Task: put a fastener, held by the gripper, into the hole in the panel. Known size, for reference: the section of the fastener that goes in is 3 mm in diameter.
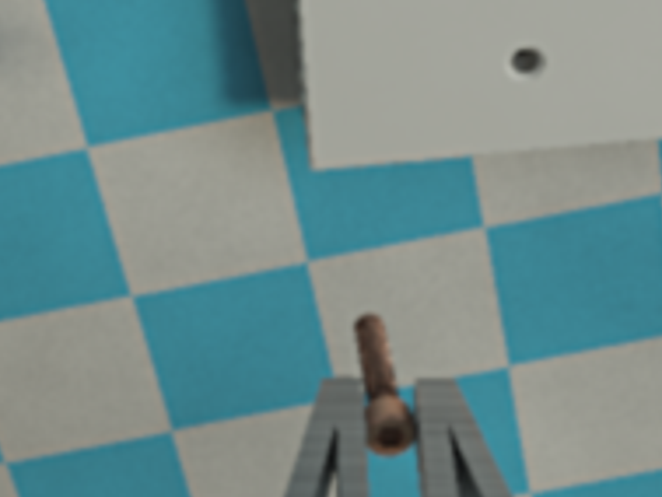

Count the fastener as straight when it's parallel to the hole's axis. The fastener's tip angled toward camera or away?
away
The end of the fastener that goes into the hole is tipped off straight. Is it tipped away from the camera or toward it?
away
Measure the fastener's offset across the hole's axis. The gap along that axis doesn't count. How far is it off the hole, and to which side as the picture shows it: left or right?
22.6 mm to the left
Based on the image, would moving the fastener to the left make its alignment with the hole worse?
Yes
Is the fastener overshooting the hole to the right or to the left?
left
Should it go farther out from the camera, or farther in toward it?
Farther in toward the camera, 0.7 mm.
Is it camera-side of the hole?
No.
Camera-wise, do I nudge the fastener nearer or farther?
nearer
